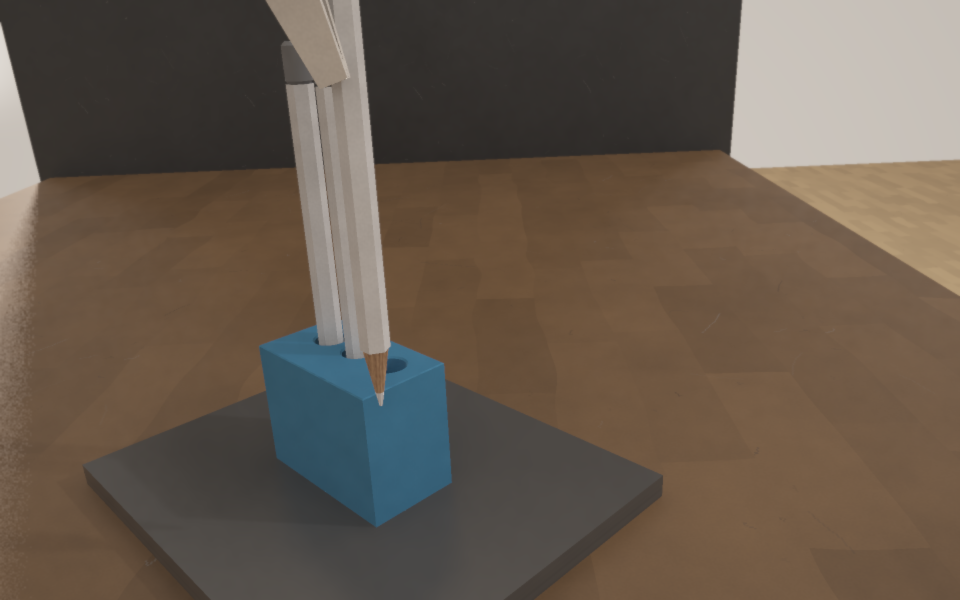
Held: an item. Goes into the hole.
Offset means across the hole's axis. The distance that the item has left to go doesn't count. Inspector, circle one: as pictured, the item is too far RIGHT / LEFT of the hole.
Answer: Left

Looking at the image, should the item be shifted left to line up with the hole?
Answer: No

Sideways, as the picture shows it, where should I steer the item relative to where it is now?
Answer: Further right

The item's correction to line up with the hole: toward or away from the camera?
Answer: Away

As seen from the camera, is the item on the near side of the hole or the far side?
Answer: near
